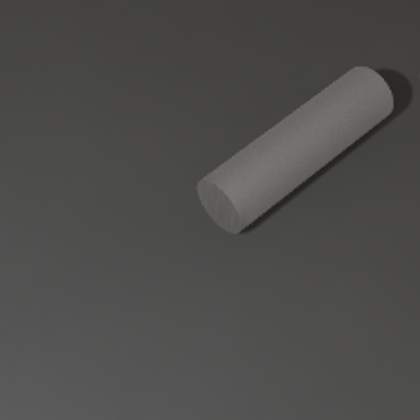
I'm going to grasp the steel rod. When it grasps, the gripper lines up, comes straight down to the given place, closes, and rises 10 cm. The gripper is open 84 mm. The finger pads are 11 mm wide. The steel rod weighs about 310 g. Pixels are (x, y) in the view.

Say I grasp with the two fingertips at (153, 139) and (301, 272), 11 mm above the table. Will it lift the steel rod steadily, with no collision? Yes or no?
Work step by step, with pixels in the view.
Way in: clear.
The fingers overlap it by 13 mm from their tips.
Width at the pads: 24 mm
Once gripped, the pads press on it head-on.
Weight: about 310 g
Center of mass: (298, 146), 40 mm horizontally from the middle of where it's gripped
The pads can hold that.
Answer: Yes
